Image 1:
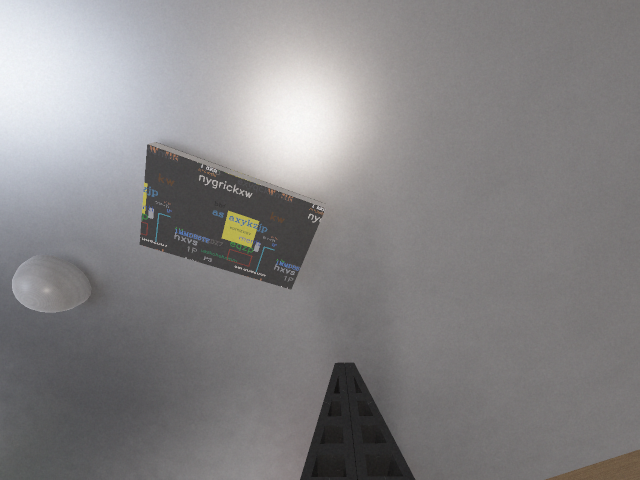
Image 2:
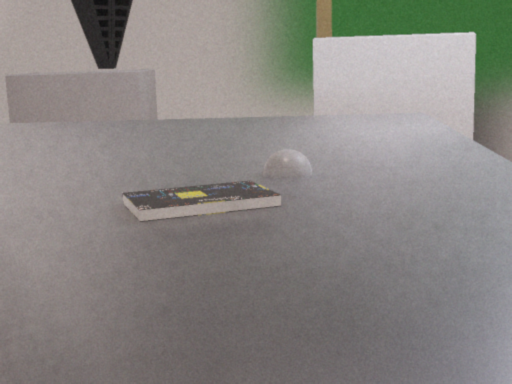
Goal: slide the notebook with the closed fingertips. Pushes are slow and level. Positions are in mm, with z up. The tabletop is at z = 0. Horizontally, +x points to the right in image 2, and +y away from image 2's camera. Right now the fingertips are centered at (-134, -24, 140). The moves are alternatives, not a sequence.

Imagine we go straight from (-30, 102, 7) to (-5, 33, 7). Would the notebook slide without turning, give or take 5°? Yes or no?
No

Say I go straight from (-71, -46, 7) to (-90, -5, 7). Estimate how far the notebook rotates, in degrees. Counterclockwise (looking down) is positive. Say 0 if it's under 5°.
-20

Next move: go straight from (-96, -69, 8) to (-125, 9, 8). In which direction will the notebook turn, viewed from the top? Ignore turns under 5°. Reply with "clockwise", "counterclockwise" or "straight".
clockwise

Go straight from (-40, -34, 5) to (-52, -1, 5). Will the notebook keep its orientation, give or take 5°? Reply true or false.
true

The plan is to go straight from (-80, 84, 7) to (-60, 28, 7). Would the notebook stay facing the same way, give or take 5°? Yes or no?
Yes

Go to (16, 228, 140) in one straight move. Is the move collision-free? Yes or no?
Yes

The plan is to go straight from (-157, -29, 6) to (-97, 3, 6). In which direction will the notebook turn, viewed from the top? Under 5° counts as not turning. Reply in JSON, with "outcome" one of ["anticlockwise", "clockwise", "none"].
{"outcome": "none"}

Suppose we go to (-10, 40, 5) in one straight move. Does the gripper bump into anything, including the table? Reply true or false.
true

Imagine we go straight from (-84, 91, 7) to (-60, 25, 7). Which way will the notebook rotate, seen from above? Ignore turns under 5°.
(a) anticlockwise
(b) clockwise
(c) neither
c

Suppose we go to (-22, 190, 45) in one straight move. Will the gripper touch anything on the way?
No
